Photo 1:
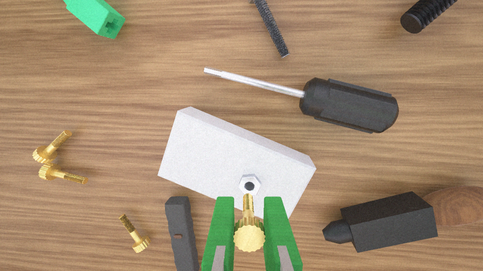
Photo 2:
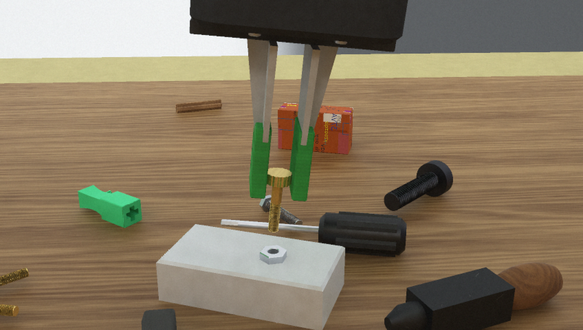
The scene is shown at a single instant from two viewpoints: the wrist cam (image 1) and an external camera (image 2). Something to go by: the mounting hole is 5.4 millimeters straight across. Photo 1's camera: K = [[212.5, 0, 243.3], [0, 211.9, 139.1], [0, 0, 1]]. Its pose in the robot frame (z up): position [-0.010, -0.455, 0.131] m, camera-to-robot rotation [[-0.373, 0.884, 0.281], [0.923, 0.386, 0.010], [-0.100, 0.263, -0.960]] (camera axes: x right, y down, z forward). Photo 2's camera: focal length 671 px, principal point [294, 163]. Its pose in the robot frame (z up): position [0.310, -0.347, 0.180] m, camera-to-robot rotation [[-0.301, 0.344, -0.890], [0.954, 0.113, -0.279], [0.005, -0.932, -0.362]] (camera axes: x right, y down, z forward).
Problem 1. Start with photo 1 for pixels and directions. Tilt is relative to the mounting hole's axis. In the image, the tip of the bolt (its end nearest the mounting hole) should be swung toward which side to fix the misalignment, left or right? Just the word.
right
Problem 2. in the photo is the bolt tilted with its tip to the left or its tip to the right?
left
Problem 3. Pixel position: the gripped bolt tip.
[247, 197]
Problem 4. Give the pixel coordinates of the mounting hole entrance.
[249, 186]
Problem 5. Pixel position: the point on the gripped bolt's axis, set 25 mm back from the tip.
[249, 231]
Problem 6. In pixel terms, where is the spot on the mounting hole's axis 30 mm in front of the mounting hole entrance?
[244, 221]
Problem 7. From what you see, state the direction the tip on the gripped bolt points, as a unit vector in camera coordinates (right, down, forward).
[0.00, -0.26, 0.97]
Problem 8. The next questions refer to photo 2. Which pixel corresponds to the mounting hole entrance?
[273, 250]
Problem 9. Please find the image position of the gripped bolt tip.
[273, 230]
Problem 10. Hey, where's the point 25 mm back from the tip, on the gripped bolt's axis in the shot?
[278, 180]
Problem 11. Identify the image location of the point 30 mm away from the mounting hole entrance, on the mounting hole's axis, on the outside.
[272, 192]
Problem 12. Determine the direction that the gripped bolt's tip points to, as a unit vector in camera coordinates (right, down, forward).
[-0.10, 0.93, 0.35]
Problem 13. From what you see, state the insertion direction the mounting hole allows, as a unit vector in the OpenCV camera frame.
[0.00, 0.93, 0.36]
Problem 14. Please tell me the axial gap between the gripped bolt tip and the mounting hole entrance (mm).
11.0 mm
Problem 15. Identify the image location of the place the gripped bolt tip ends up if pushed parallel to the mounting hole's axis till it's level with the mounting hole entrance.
[273, 251]
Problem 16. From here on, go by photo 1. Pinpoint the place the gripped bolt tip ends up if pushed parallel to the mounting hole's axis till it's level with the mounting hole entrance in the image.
[249, 186]
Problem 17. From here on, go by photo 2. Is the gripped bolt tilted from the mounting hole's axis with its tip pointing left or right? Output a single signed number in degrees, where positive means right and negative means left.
-6
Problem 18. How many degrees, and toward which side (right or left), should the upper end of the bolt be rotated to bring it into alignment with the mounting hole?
6° to the left
